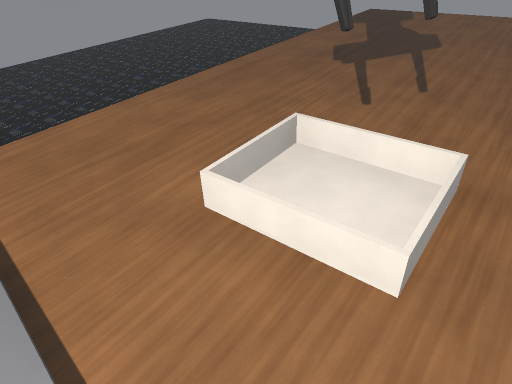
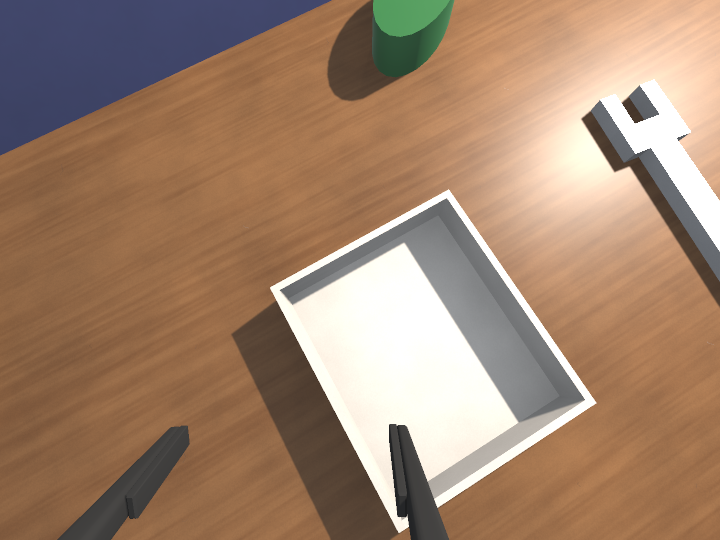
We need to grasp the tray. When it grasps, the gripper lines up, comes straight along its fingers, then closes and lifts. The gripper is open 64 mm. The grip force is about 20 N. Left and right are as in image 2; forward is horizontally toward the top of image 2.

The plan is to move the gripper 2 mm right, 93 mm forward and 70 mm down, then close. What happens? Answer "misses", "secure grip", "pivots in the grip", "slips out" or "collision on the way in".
misses

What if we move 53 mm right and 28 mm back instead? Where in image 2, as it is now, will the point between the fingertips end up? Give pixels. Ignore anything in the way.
[459, 534]

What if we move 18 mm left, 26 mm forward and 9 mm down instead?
[247, 351]
